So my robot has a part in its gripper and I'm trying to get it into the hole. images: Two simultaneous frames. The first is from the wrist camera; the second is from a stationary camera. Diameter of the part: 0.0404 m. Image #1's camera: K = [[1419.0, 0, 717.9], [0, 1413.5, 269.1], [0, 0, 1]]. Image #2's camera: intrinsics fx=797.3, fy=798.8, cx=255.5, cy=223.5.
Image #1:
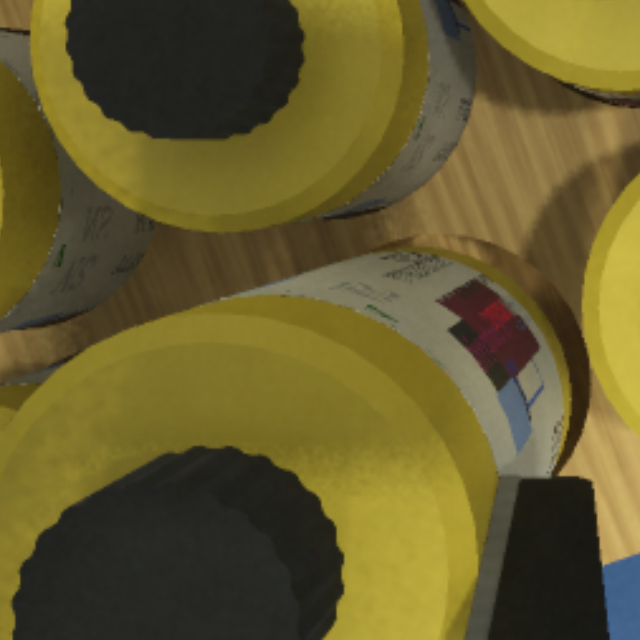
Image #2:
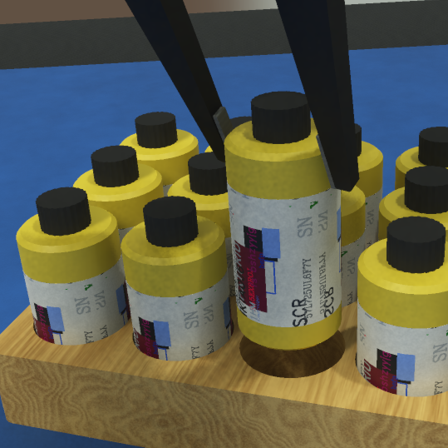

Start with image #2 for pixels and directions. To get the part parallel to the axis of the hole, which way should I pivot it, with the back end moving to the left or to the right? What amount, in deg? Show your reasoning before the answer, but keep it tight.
Leading end at (289, 322)
50 mm back along its center line: (284, 207)
If it were straight, that would be at (284, 207)
The difference has a component of 0.1 px to the left
At about 2.76 px/mm, that's 0.1 / 2.76 = 0.0 mm
Its back end leans asin(0.0 / 50) = 0° that way
Answer: 0°
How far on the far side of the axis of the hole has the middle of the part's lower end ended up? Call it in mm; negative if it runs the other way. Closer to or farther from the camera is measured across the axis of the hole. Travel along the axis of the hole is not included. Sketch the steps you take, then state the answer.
Image #2: leading end at (289, 322), hole at (292, 344)
Image #1: leading end at (421, 395), hole at (441, 382)
Let g be the gap along the axis, d the offset away from image #2's camera, and s the offset to the right in image #2
s ≈ -0.7 mm
In image #2 it looks 8.6 mm out along the axis: 0.81 g + 0.58 d = 8.6
In image #1 it looks -0.5 mm across the axis (down is positive): -1.0 d + 0.09 s = -0.5
Solving: g = 10.3 mm, d = 0.4 mm
Answer: 0.4
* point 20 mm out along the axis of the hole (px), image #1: (411, 408)
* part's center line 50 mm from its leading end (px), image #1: (317, 484)
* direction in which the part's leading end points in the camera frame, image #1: [0.00, -0.09, 1.00]
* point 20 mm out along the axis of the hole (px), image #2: (290, 302)
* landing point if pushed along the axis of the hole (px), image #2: (290, 344)
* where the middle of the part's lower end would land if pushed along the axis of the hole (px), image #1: (436, 382)
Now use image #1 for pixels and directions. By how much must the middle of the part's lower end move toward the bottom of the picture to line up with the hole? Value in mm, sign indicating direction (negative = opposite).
-0.1
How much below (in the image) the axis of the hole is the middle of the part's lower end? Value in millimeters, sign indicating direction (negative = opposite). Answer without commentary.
0.1
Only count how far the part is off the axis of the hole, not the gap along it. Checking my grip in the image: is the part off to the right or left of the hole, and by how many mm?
Left, 0.8 mm
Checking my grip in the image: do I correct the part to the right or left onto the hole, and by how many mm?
Right, 0.8 mm
